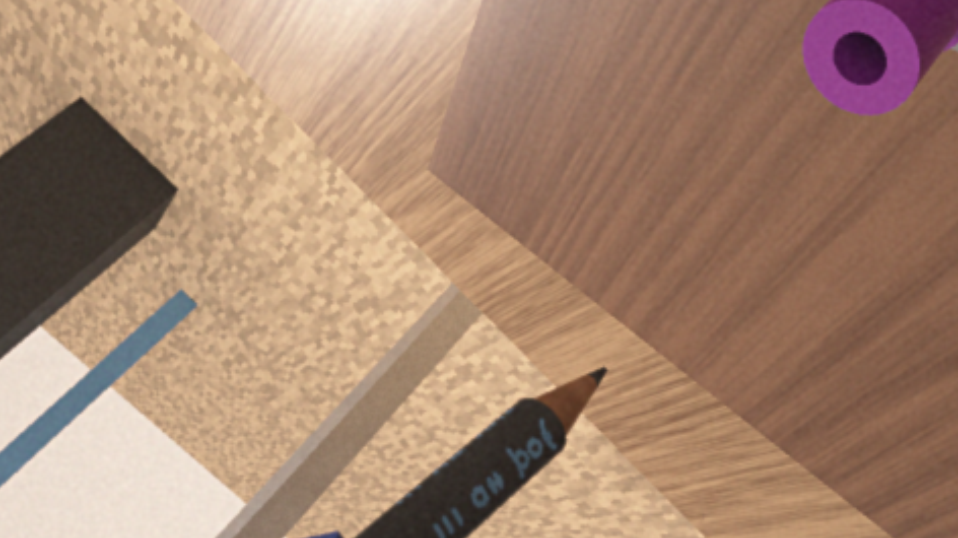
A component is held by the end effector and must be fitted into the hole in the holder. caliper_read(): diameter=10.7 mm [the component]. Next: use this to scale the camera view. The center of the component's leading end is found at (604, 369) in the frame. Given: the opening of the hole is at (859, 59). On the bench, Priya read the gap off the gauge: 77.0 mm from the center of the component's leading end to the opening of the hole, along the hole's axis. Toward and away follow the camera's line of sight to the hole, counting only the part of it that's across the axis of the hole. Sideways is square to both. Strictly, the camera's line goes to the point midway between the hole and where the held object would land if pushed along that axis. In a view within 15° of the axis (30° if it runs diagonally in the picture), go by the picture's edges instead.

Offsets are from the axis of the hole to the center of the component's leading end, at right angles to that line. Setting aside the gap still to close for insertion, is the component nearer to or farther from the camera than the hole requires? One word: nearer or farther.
farther
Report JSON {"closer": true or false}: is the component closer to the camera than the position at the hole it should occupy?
{"closer": false}
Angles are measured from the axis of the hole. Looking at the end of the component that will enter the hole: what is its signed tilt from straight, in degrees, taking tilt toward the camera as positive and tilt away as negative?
-4.7°
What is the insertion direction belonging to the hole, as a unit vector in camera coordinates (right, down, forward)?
[0.50, -0.64, 0.58]
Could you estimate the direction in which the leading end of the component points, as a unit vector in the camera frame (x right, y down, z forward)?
[0.56, -0.52, 0.65]
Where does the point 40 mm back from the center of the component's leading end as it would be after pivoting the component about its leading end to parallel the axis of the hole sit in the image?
(465, 536)
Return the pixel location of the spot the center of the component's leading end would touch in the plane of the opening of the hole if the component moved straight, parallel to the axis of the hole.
(795, 141)
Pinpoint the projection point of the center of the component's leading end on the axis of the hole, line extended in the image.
(663, 293)
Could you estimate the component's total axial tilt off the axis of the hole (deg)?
8.4°
